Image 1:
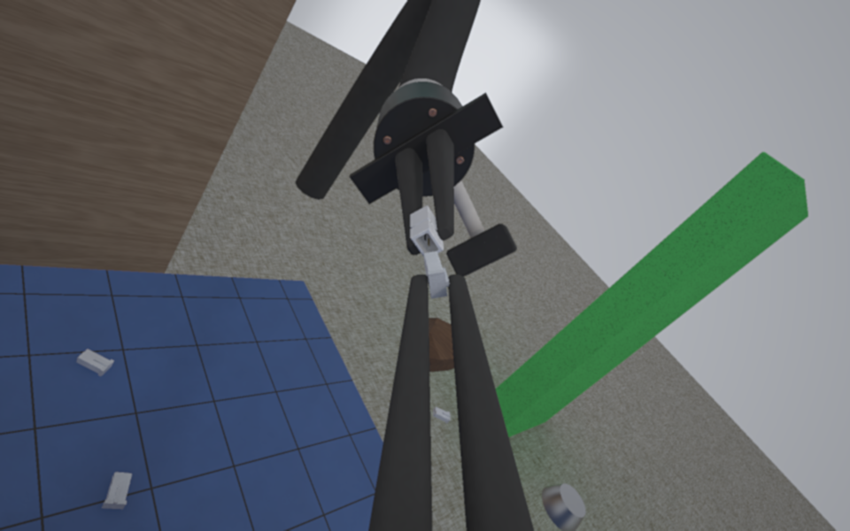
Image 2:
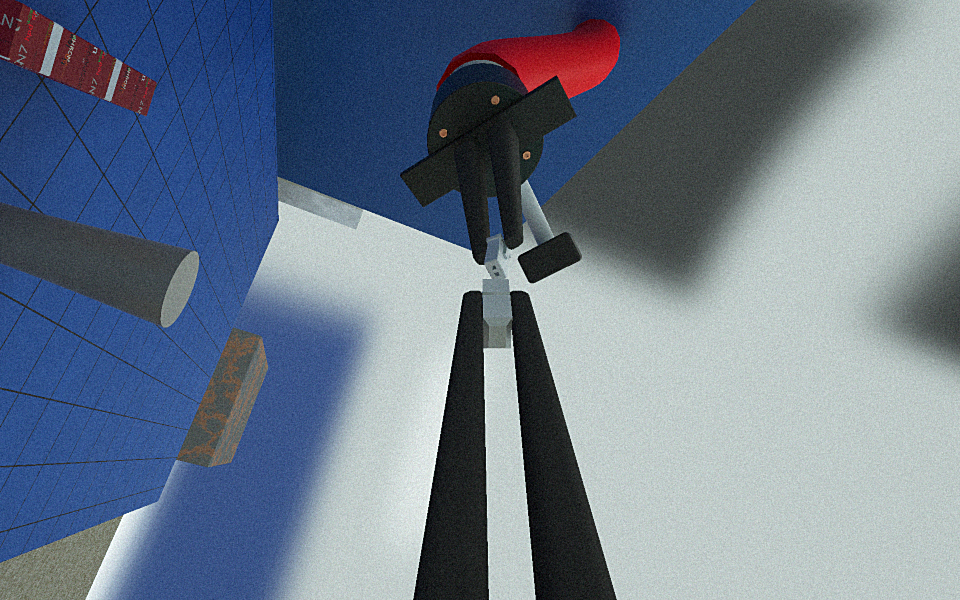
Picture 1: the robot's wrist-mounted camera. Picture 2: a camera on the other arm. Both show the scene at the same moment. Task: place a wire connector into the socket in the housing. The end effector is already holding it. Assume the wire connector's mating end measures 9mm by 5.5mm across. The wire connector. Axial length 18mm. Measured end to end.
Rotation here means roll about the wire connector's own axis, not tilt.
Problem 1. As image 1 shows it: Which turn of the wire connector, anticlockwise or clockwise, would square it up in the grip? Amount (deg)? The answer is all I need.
clockwise, 7 degrees
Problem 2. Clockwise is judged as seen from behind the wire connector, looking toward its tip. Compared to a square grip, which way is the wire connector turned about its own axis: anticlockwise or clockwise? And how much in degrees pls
anticlockwise, 7 degrees
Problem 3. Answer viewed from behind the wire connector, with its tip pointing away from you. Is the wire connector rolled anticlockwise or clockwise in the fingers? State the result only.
anticlockwise
